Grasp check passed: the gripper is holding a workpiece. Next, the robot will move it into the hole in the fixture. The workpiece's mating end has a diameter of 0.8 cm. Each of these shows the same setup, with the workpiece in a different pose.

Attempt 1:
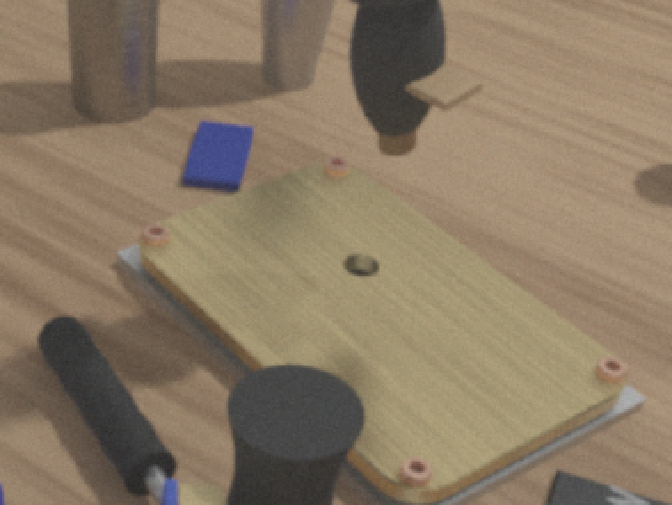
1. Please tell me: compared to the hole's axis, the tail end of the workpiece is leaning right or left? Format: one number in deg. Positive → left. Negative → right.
+10
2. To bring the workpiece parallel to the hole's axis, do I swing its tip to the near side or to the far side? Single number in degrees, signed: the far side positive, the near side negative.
-4
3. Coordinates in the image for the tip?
[397, 145]
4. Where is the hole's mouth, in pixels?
[361, 265]

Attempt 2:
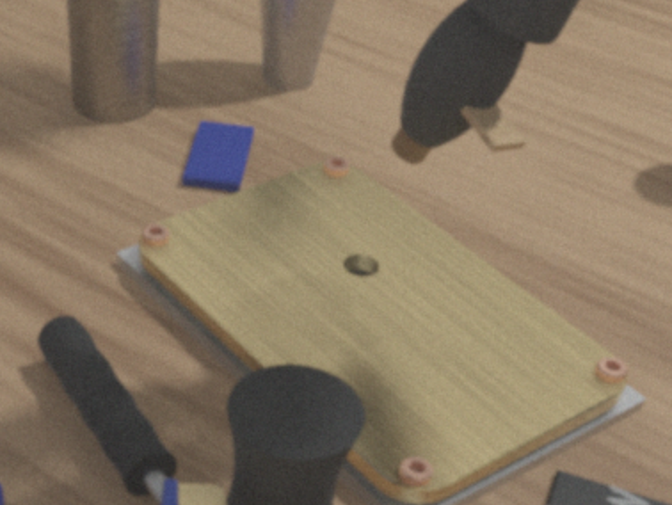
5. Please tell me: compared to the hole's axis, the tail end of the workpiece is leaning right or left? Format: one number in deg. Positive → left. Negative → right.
-21
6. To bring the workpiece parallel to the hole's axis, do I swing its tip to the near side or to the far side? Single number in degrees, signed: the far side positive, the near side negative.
-3
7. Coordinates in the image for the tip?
[407, 151]
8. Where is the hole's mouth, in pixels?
[361, 265]

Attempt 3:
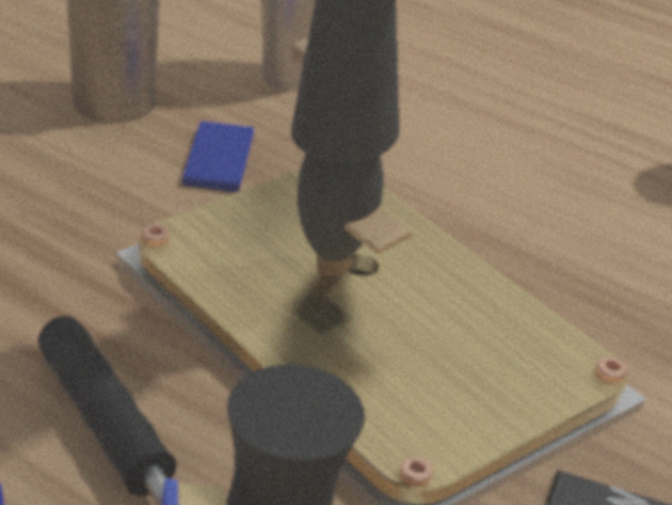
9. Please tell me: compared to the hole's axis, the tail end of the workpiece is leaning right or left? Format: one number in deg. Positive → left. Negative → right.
+4
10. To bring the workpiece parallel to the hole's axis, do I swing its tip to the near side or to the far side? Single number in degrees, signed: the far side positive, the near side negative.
-5
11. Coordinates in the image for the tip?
[333, 265]
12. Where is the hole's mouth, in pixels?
[361, 265]

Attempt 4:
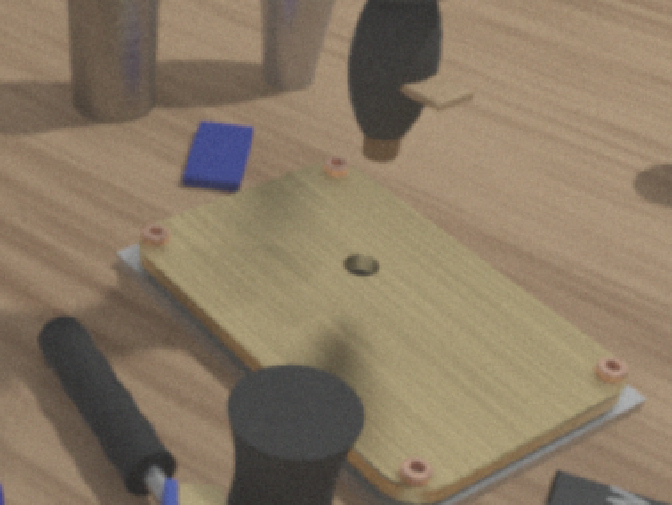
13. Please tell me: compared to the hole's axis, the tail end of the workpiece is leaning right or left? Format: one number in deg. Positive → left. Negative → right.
+3
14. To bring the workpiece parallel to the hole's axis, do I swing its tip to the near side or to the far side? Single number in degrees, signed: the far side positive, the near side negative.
+4
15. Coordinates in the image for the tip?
[380, 153]
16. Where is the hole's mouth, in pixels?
[361, 265]

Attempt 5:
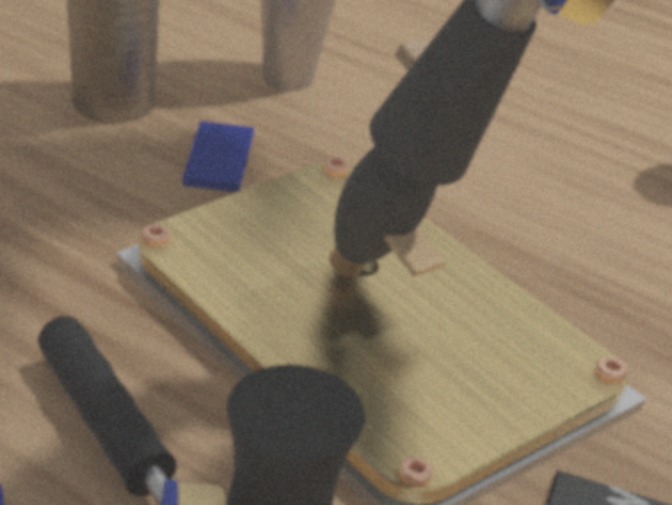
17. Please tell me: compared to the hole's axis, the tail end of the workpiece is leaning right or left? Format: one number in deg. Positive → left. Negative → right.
-17
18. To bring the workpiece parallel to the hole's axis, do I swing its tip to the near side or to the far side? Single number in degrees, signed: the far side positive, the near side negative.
-6
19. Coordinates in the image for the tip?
[344, 264]
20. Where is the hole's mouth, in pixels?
[361, 265]

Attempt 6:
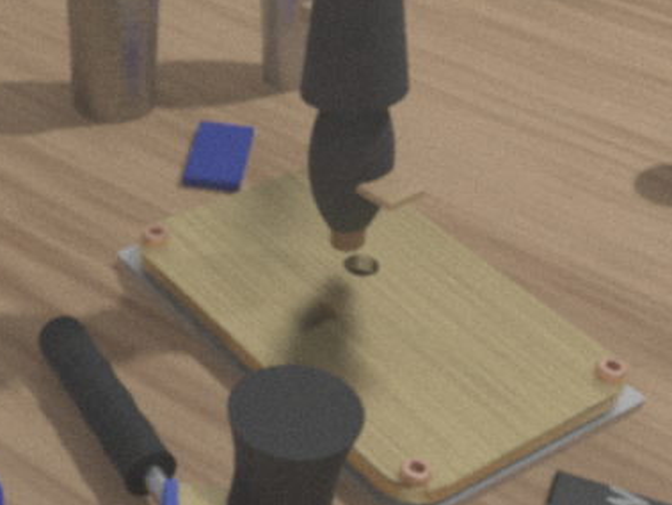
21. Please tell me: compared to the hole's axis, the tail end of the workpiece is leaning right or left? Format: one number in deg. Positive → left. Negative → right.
+7
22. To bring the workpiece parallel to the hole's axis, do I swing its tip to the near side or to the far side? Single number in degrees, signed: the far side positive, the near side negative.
+3
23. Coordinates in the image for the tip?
[347, 243]
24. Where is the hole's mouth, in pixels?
[361, 265]

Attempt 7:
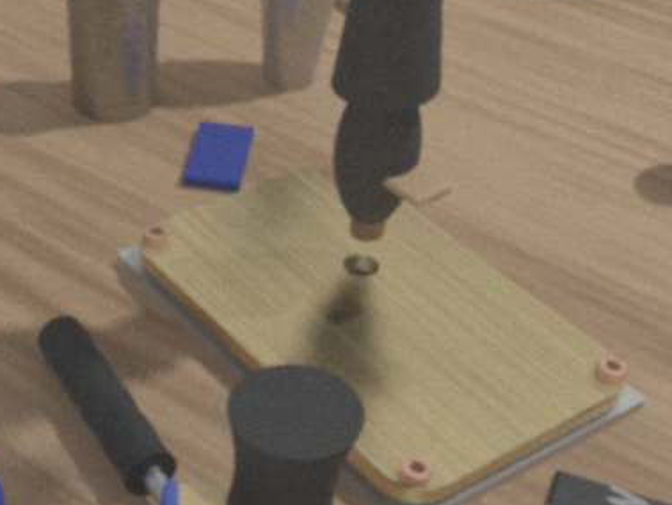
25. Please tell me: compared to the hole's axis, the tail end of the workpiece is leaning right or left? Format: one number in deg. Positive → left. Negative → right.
+4
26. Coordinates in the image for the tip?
[366, 232]
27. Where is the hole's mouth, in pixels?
[361, 265]

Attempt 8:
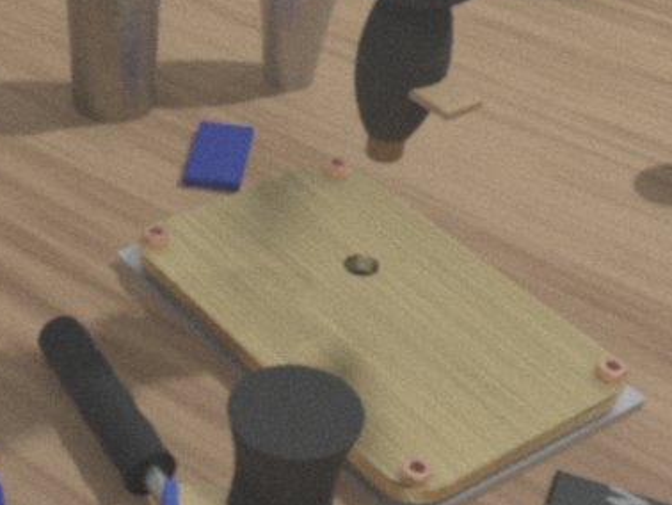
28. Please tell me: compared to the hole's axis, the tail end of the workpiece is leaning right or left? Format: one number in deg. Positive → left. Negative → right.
0
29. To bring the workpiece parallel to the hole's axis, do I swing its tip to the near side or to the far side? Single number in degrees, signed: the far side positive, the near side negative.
0
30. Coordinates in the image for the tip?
[383, 153]
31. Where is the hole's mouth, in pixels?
[361, 265]
